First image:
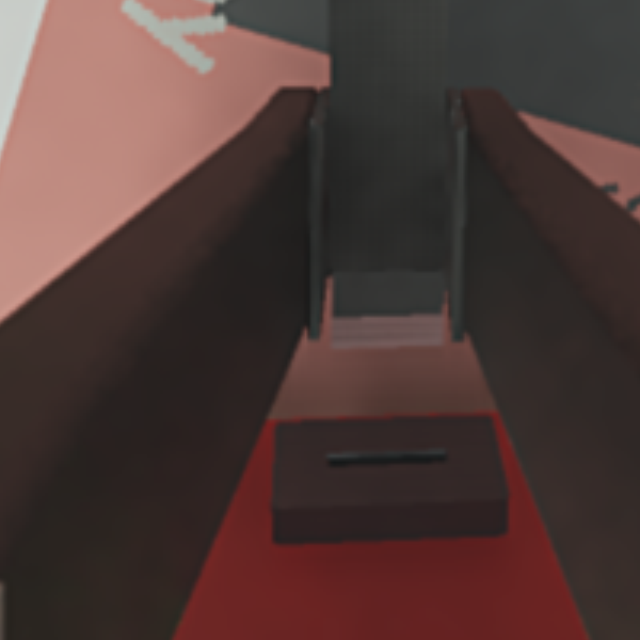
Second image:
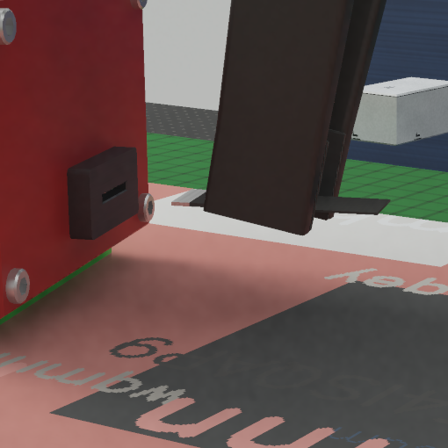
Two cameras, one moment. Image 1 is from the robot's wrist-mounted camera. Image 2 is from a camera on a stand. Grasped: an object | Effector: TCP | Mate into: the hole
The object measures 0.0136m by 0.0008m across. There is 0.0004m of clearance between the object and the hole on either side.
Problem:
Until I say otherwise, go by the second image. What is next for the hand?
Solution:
It's lined up and straight, so guide it straight in.
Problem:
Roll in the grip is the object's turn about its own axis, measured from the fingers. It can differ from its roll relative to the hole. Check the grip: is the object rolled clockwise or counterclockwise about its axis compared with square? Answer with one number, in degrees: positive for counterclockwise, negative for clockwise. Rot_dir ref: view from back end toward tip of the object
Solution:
4
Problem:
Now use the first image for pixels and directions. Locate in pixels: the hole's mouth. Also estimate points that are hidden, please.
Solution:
(387, 458)
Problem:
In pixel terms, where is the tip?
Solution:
(387, 344)
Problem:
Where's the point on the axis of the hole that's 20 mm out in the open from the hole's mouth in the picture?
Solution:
(388, 311)
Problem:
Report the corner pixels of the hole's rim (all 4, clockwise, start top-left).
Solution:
(328, 455), (445, 451), (446, 460), (328, 465)
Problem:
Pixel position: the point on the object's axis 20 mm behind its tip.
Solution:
(387, 191)
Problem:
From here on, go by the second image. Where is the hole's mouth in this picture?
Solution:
(115, 192)
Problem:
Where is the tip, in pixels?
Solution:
(181, 197)
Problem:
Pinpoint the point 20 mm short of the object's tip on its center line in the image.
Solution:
(270, 201)
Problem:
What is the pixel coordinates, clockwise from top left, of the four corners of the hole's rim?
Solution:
(102, 195), (126, 181), (127, 189), (102, 202)
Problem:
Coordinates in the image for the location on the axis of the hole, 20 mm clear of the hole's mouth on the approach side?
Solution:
(202, 196)
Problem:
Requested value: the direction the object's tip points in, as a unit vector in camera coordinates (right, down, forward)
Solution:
[-0.98, -0.05, 0.17]
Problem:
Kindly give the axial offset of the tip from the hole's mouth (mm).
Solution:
15.3 mm
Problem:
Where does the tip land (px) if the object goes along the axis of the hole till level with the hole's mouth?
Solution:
(115, 193)
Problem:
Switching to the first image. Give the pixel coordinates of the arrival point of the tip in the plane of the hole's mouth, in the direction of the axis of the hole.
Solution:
(386, 456)
